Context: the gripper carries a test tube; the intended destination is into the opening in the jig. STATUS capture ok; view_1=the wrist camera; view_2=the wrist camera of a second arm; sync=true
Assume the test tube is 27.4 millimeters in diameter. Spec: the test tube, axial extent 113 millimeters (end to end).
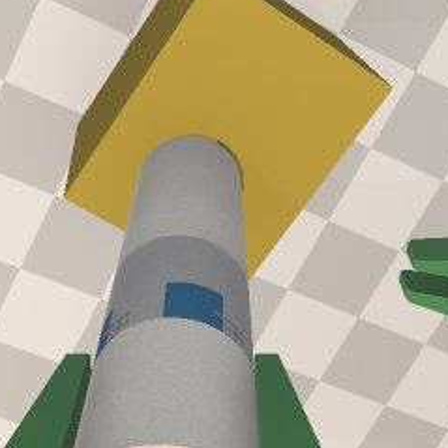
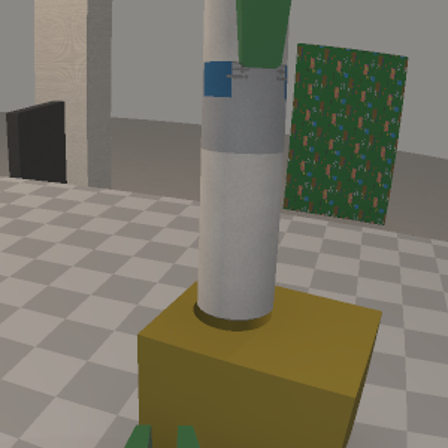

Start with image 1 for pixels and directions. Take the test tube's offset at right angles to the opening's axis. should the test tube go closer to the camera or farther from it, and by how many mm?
farther from the camera, 1 mm
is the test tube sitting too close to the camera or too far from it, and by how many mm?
too close to the camera, 1 mm
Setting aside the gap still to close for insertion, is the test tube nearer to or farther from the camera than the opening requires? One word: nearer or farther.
nearer
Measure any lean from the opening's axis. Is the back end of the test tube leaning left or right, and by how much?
Left, 6°
